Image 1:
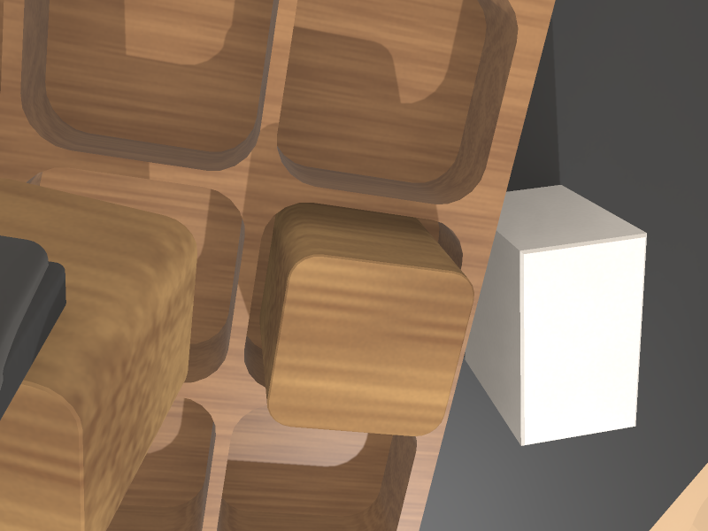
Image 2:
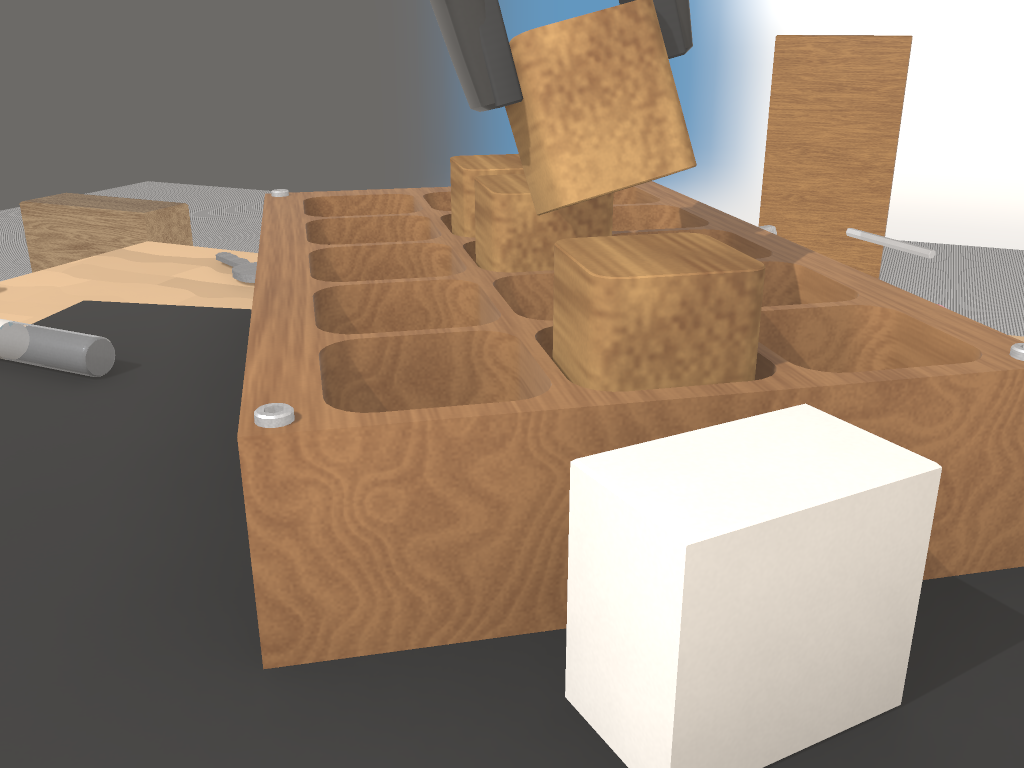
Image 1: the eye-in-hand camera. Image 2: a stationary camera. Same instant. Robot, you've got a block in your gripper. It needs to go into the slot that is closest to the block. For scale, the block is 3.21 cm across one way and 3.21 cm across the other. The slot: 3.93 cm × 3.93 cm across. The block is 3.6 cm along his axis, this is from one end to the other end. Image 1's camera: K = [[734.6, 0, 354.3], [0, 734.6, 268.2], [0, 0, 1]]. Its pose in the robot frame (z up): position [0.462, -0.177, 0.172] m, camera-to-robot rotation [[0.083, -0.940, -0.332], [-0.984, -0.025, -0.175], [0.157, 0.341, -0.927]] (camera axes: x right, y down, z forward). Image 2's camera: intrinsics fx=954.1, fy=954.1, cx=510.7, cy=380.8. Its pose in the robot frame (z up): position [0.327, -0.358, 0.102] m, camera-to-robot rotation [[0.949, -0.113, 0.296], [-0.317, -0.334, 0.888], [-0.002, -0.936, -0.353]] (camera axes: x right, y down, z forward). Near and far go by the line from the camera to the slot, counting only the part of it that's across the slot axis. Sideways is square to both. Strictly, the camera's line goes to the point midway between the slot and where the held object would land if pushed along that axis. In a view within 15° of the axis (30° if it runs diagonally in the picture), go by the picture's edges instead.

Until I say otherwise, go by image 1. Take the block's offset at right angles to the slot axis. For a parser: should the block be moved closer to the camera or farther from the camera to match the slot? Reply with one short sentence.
It should be moved farther from the camera.
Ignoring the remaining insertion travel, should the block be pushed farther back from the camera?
Yes.
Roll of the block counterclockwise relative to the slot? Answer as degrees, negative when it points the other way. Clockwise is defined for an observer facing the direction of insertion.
0
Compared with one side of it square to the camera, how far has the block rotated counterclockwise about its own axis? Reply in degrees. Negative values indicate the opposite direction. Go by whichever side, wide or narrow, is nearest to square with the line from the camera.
31
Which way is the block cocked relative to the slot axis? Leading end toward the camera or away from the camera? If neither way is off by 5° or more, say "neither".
toward
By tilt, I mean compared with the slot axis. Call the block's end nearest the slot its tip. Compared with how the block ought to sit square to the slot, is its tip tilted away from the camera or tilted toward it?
Toward it
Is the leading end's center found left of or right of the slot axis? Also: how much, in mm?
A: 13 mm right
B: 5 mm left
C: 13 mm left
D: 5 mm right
B
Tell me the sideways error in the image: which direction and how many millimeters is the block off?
Left, 5 mm
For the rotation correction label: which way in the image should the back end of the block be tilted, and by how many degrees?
Right, 10°
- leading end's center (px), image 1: (89, 290)
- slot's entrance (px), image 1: (128, 282)
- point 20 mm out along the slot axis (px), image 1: (111, 327)
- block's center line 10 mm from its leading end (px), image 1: (57, 329)
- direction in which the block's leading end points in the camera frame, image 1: [0.14, -0.51, 0.85]
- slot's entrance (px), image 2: (585, 293)
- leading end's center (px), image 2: (613, 192)
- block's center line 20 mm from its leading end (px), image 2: (589, 105)
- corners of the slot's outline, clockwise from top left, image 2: (486, 277), (637, 268), (698, 311), (522, 322)
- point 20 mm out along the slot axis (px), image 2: (588, 206)
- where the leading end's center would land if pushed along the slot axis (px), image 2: (610, 287)
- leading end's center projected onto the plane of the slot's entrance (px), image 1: (111, 244)
